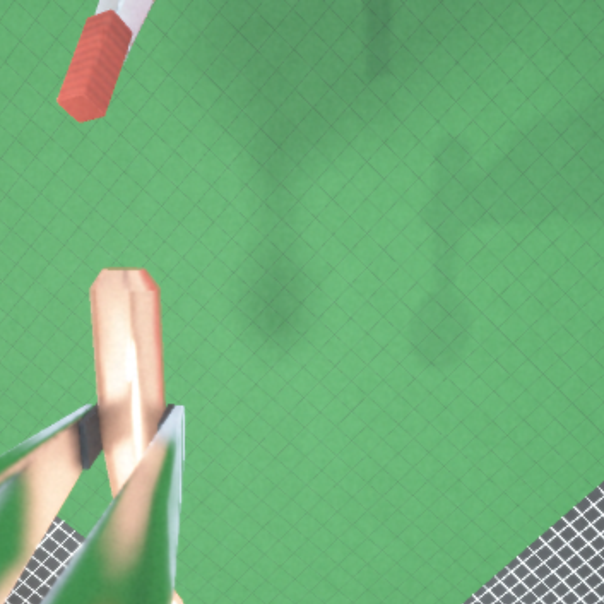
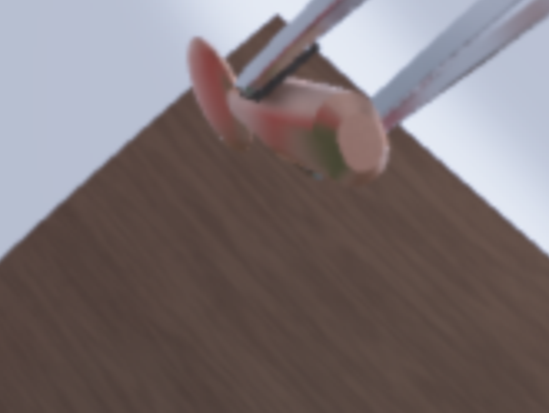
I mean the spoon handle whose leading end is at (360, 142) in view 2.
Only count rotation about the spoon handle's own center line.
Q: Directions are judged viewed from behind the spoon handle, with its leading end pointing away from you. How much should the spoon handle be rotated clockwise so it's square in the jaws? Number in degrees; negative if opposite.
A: 18
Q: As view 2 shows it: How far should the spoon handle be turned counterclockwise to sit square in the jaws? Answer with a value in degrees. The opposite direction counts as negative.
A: 18
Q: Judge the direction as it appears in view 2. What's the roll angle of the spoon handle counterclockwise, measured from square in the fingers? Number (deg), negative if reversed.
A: -18
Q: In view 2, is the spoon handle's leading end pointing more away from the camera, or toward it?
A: Toward
